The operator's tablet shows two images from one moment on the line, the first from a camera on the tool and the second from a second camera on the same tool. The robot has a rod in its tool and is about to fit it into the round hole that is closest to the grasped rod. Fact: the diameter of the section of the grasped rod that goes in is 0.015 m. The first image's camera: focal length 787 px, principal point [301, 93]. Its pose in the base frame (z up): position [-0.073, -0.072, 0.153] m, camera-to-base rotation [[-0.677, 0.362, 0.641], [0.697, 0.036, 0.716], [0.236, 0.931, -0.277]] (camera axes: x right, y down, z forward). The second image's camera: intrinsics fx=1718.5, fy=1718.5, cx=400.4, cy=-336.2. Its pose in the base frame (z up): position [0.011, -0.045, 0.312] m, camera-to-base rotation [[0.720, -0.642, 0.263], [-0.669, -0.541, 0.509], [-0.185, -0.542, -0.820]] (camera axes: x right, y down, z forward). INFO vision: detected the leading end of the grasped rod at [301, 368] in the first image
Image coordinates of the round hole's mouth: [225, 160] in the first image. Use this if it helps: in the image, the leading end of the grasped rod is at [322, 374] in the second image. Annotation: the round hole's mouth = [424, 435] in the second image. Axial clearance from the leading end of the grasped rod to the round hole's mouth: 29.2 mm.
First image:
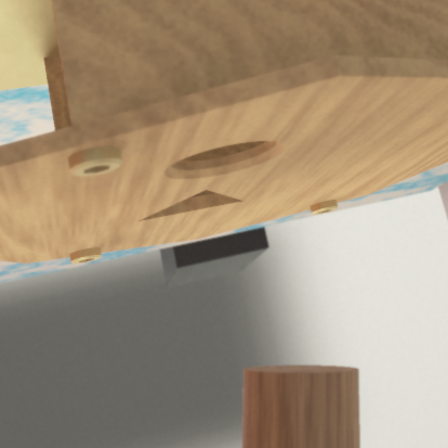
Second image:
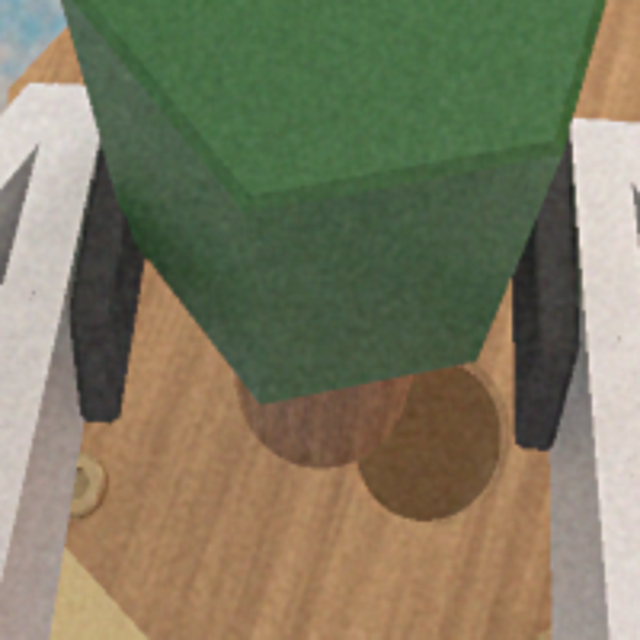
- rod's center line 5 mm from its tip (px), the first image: [301, 409]
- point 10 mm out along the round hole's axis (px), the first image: [241, 230]
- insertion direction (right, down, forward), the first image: [-0.24, -0.93, 0.28]
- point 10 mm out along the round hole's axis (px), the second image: [406, 417]
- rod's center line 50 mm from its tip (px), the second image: [335, 205]
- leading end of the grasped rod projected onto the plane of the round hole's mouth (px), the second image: [387, 433]
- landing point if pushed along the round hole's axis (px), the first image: [252, 154]
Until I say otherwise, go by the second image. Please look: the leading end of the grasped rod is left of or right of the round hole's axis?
left
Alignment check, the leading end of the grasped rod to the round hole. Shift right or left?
right
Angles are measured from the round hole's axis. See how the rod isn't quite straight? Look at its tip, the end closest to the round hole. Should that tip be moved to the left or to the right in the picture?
Right
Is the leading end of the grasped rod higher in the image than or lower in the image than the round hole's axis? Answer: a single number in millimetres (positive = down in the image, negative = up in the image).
-0.3
